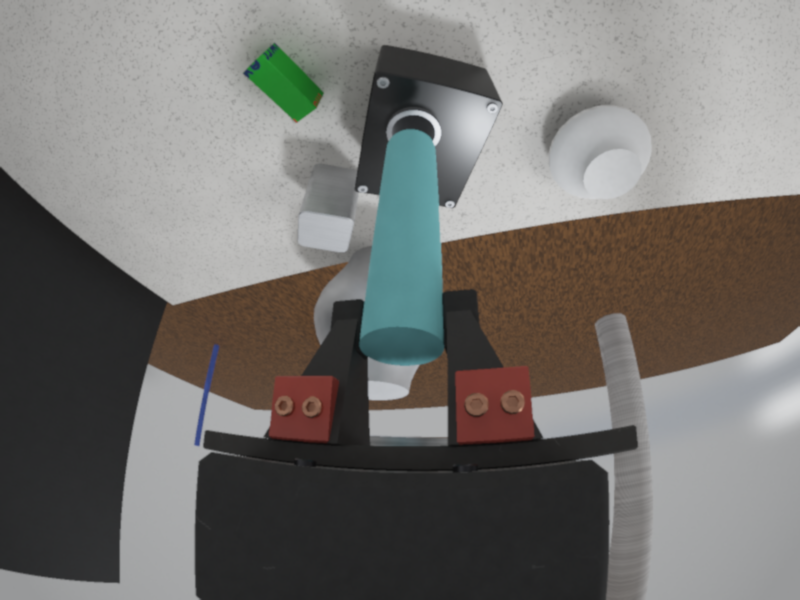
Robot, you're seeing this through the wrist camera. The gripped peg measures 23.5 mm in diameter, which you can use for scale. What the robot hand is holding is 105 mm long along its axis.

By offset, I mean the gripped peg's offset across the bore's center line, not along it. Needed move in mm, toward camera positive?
-6.9 mm
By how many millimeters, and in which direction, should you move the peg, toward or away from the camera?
6.9 mm away from the camera
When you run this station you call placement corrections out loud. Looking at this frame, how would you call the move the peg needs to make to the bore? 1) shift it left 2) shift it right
2
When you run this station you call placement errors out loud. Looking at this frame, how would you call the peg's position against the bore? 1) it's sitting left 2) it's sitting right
1
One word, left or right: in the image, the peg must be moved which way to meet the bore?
right
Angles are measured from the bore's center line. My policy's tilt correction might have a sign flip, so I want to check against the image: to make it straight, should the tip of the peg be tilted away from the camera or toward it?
The tip should be tilted toward the camera.
